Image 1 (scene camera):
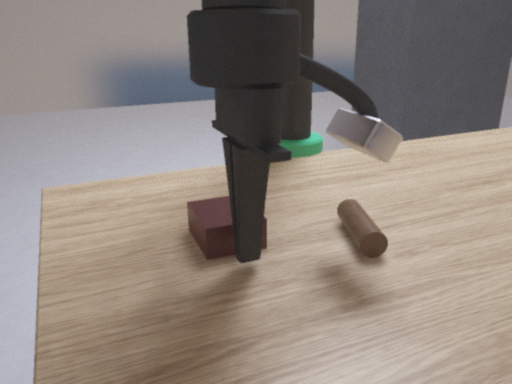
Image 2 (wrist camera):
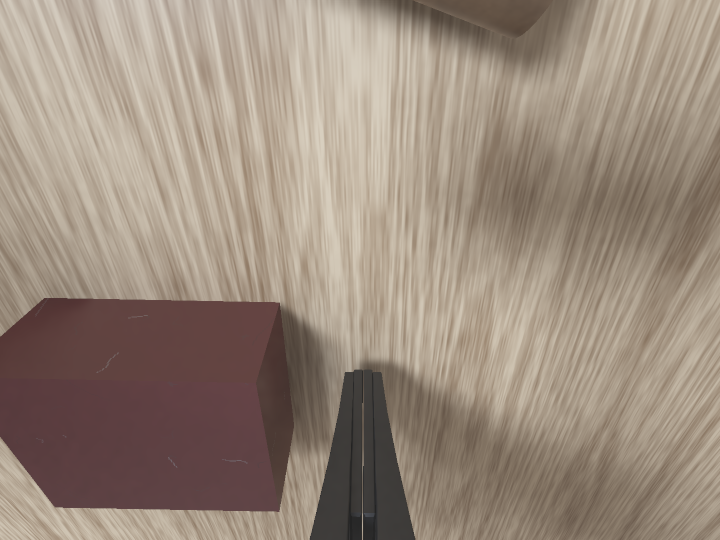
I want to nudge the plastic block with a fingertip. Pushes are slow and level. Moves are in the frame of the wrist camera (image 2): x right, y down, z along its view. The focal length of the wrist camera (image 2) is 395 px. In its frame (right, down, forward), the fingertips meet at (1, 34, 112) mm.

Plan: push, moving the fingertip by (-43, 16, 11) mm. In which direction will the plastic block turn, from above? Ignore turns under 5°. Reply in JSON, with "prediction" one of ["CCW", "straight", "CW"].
{"prediction": "CW"}

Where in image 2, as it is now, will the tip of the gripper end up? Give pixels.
(225, 431)

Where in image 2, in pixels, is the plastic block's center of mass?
(164, 407)

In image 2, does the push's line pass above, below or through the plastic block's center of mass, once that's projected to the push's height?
Below it

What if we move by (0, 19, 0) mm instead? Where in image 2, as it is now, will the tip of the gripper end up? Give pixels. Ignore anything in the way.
(363, 457)
